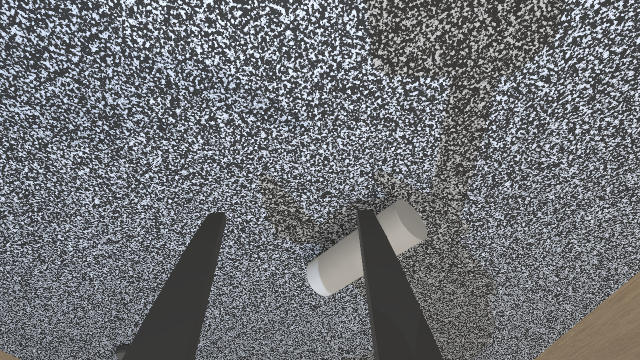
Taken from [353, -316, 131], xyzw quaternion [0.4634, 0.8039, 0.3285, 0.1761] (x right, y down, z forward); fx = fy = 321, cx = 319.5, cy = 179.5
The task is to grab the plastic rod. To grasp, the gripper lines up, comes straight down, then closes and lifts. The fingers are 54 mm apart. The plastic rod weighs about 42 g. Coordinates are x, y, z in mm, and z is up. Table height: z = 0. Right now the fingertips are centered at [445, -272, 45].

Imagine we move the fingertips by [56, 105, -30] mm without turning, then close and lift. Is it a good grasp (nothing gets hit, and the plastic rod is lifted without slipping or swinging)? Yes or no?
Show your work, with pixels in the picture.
Open fingertips: [352, 274] and [428, 273]
Their height above the table: 14 mm
Way in: a finger hits the plastic rod at [345, 284].
Answer: No

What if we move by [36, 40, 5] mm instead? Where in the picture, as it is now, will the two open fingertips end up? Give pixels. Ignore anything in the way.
[276, 287] and [381, 285]

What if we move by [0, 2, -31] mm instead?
[242, 167] and [354, 165]
